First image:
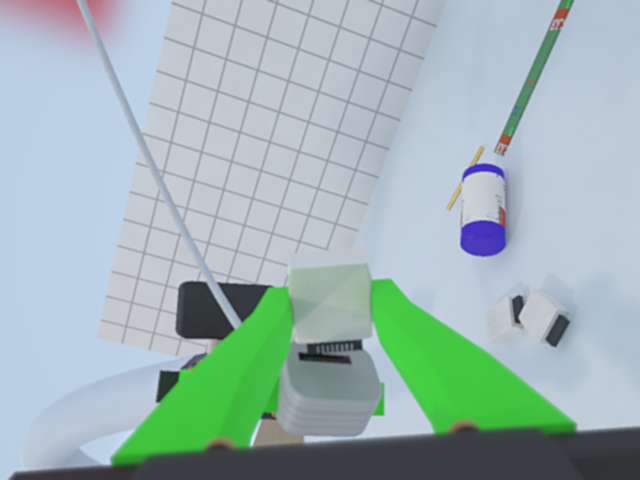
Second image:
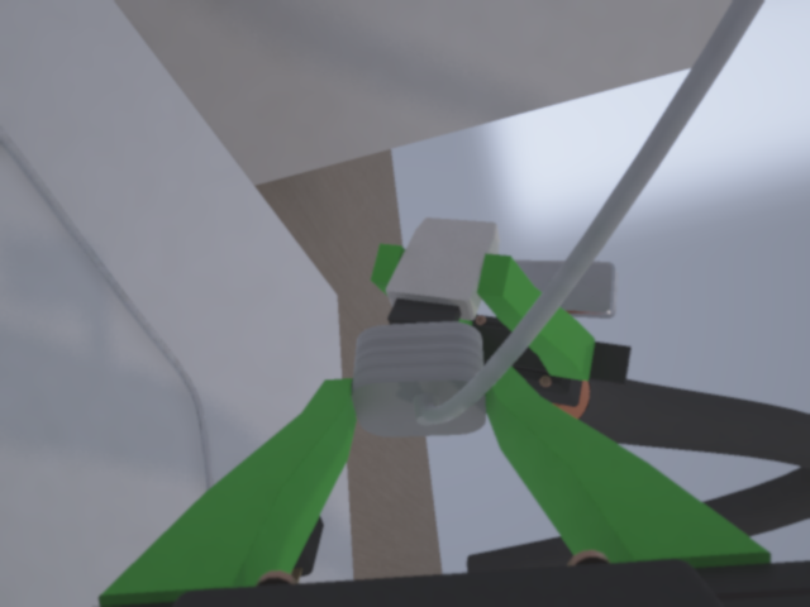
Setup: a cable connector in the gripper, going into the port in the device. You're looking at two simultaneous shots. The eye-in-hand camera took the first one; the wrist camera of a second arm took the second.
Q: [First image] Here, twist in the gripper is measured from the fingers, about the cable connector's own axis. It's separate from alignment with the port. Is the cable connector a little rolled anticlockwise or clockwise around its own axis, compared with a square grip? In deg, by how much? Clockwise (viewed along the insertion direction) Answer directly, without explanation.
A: 0.0 deg
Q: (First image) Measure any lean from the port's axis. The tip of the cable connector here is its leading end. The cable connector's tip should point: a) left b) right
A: a
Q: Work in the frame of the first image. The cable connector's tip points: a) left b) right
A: b
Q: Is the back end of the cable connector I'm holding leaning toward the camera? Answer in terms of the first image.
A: Yes.
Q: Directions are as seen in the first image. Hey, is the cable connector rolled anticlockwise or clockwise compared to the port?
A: Clockwise
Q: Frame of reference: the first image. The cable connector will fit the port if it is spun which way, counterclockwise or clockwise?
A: counterclockwise
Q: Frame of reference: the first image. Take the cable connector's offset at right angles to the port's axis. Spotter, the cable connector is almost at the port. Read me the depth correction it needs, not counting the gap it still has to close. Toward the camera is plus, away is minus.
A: +0.8 mm
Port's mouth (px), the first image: (325, 358)
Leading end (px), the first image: (334, 348)
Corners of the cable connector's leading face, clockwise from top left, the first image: (307, 346), (361, 342), (363, 350), (307, 354)
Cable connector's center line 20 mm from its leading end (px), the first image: (331, 306)
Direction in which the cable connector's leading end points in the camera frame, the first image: [0.07, 0.83, 0.55]
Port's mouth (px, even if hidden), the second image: (427, 341)
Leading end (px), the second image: (419, 327)
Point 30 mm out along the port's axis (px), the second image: (427, 264)
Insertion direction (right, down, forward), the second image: [-0.03, 0.77, -0.64]
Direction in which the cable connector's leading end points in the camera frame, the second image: [-0.35, 0.76, -0.55]
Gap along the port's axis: 5.3 mm
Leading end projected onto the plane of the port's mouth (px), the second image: (419, 342)
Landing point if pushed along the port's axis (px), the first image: (331, 358)
